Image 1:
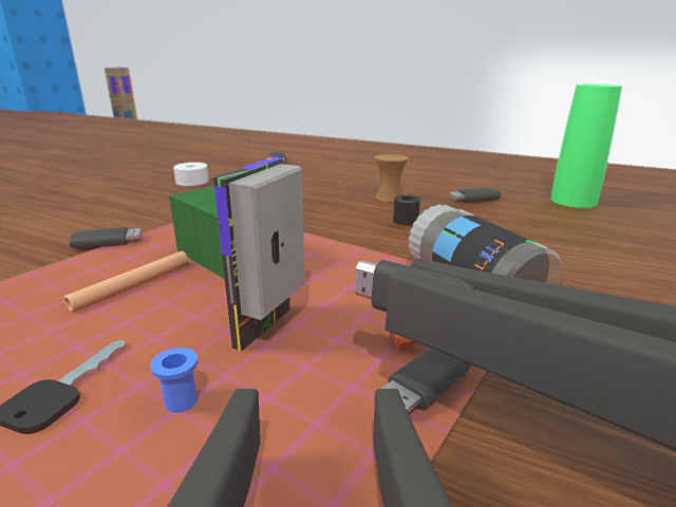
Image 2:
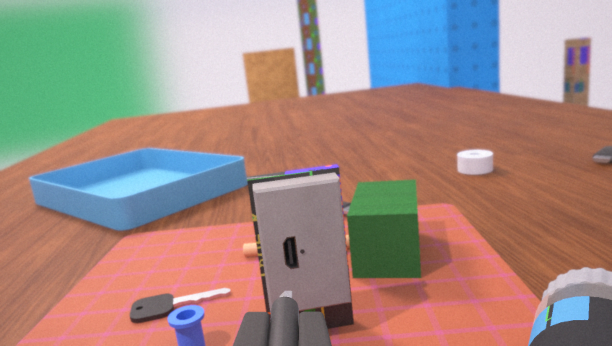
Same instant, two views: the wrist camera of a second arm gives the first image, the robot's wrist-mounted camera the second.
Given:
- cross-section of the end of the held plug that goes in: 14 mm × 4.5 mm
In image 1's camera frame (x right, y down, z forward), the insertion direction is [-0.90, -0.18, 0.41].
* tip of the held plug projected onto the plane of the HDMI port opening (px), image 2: [278, 259]
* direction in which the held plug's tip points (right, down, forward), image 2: [-0.01, -0.25, 0.97]
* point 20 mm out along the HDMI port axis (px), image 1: [315, 256]
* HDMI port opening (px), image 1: [275, 248]
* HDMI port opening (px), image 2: [290, 253]
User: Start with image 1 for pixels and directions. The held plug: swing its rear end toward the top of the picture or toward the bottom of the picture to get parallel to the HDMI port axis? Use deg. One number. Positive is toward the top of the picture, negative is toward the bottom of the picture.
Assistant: +3
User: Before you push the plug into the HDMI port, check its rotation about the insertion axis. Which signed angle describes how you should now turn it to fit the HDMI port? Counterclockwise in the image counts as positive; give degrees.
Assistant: +7°
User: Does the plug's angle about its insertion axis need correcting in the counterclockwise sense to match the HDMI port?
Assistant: Yes.
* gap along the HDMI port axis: 42.4 mm
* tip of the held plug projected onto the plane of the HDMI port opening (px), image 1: [268, 258]
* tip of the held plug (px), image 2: [285, 308]
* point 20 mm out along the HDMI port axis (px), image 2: [295, 272]
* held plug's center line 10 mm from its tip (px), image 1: [379, 284]
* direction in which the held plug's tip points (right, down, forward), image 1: [-0.84, -0.22, 0.50]
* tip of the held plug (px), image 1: [357, 278]
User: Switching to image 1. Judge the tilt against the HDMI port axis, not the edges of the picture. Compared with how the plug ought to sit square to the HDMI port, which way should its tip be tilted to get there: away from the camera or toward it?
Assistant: Toward it
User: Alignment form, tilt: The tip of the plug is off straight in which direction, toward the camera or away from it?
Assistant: The tip is off straight by 6° away from the camera.
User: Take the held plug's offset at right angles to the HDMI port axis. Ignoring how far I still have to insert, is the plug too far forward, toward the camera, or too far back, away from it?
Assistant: It's too far forward.
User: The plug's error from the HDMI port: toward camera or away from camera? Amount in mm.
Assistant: Toward camera, 4.1 mm.
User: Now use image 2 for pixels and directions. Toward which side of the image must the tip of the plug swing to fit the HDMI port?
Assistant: Left
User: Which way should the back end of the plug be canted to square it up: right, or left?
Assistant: It should be canted right.
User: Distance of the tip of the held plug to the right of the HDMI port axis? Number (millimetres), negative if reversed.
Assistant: -6.1
